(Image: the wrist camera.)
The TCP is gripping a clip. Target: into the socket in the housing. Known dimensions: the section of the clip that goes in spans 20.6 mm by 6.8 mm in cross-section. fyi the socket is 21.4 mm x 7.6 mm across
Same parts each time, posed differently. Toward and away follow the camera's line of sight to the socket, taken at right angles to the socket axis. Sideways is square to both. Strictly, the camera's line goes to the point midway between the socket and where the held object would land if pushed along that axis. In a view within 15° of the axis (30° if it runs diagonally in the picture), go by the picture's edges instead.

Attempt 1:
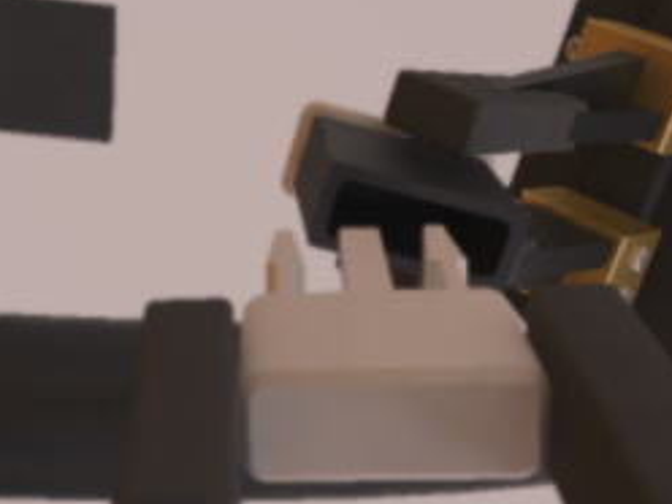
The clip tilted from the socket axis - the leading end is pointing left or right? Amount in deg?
3° right
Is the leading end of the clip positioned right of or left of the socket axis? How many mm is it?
8 mm left
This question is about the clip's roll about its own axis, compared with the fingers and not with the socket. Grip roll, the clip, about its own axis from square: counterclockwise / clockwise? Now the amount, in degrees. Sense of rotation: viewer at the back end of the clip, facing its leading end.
0°
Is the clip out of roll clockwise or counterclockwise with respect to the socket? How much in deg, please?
18° counterclockwise
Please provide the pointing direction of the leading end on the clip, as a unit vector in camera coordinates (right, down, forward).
[0.06, -0.27, 0.96]

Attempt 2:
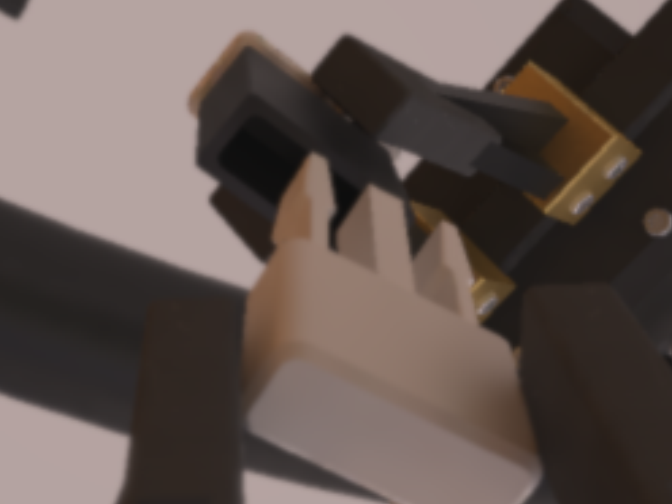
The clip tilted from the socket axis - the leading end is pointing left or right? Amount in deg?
5° right
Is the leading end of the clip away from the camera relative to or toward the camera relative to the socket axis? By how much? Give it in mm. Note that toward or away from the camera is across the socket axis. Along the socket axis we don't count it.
3 mm away
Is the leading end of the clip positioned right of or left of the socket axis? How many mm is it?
6 mm right
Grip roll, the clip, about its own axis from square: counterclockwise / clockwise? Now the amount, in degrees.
30° clockwise
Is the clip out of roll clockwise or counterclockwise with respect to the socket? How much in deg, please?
10° counterclockwise
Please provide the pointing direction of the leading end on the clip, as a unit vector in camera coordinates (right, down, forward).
[0.08, -0.43, 0.90]

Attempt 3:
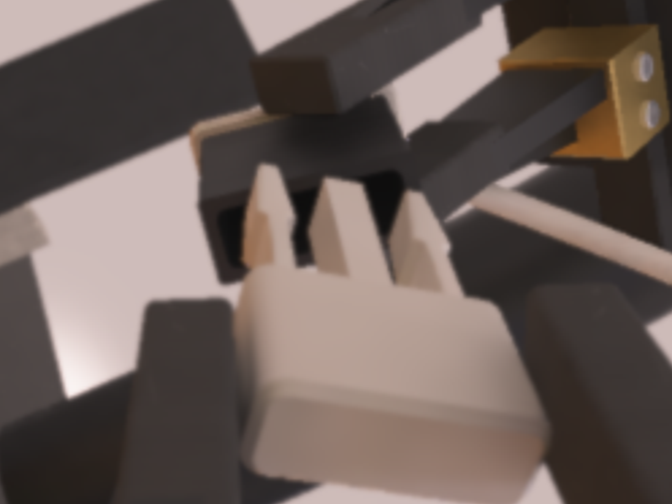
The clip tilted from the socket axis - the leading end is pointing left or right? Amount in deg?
1° left
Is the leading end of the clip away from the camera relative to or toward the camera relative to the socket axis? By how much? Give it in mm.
2 mm toward
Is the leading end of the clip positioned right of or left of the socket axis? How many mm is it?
3 mm right
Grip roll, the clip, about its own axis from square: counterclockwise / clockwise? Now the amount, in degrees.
15° clockwise
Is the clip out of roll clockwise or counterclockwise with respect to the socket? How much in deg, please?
27° clockwise
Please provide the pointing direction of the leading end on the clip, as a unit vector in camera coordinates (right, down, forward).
[-0.03, -0.46, 0.88]
